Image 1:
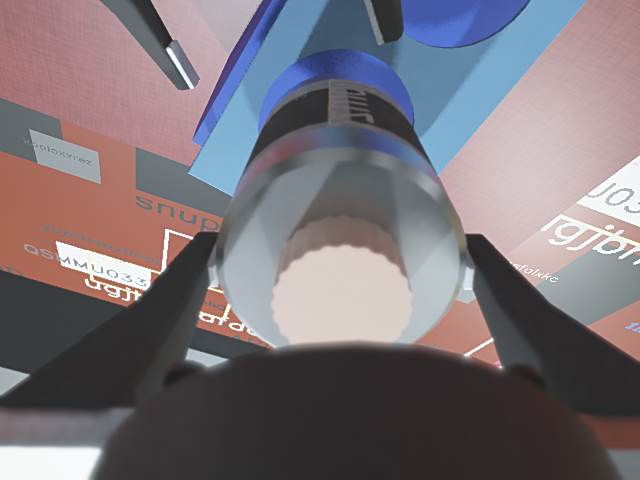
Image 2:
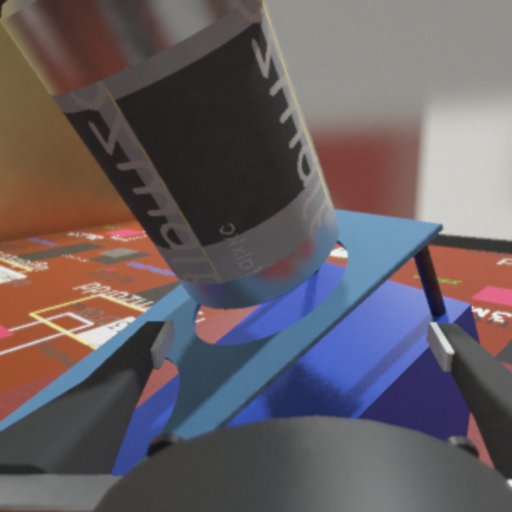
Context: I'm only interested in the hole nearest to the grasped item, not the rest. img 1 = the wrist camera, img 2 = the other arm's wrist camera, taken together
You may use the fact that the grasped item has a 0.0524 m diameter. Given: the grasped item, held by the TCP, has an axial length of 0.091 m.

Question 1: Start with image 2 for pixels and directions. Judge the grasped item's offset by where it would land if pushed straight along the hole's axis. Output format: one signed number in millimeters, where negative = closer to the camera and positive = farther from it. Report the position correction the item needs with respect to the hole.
-3

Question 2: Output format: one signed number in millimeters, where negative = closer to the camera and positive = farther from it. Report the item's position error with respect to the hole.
3

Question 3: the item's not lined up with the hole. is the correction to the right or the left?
to the left

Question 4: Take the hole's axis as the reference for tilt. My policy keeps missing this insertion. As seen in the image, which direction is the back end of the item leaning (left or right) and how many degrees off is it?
Right, 2 degrees

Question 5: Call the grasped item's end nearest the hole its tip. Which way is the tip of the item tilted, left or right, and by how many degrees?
Left, 2 degrees

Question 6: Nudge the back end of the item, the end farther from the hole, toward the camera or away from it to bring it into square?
Away from it

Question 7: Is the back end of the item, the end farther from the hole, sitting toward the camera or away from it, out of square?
Toward the camera

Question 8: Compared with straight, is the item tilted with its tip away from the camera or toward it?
It's tilted with its tip away from the camera.
